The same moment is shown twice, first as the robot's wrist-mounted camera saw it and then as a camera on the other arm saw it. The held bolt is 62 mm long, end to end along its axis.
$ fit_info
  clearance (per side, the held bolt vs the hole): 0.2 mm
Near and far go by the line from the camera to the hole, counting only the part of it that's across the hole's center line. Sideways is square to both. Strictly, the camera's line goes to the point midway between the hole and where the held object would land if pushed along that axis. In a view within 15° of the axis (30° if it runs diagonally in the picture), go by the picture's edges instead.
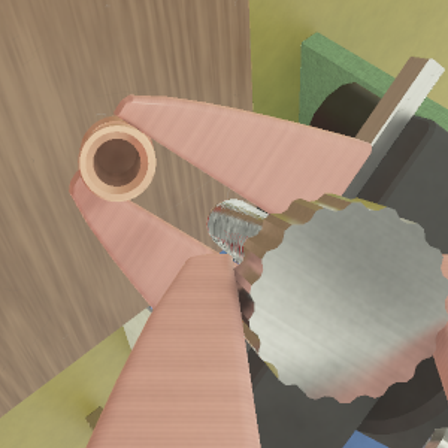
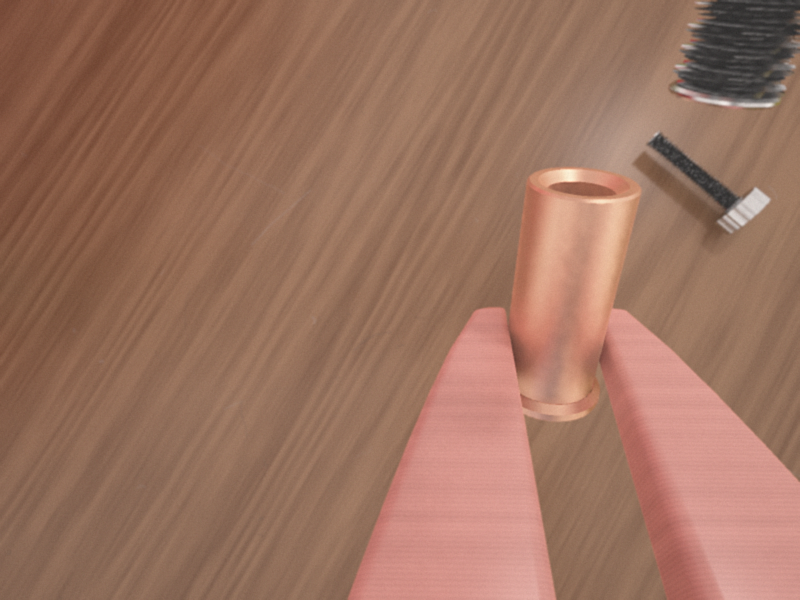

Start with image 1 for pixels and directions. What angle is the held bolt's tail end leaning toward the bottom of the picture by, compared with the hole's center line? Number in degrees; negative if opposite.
0.5
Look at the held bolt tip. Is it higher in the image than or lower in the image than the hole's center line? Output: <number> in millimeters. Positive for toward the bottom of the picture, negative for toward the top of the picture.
11
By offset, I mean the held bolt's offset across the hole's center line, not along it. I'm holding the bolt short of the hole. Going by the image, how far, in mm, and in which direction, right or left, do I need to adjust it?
22 mm, left
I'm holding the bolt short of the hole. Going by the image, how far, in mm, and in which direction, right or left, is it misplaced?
22 mm, right
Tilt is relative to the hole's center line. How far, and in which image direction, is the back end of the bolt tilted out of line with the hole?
4.3° to the right
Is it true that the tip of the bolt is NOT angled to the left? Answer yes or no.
no
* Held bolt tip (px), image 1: [230, 223]
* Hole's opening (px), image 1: [116, 163]
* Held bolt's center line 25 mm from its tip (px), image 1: [264, 246]
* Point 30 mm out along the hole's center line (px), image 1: [117, 174]
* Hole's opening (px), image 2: [583, 181]
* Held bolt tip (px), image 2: [721, 97]
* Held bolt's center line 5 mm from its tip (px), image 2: [742, 39]
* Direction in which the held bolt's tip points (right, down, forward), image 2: [-0.03, 0.82, 0.57]
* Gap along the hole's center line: 16 mm
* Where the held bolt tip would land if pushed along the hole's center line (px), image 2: [674, 250]
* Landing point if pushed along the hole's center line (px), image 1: [219, 212]
